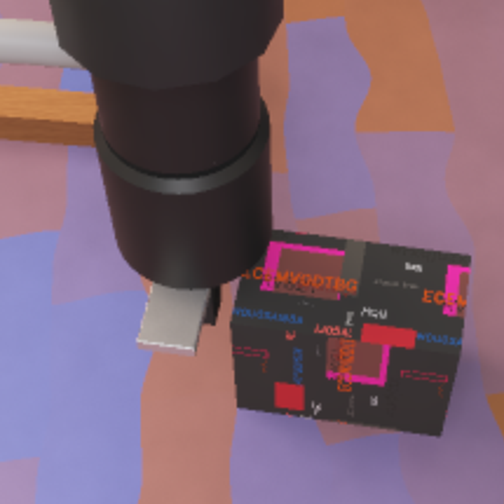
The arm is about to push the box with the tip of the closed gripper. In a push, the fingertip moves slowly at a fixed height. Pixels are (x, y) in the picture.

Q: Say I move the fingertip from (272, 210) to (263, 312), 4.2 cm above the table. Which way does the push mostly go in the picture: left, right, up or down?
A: down

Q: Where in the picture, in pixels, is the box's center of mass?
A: (349, 334)

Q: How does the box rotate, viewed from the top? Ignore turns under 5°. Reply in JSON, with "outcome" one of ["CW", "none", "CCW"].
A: {"outcome": "CCW"}
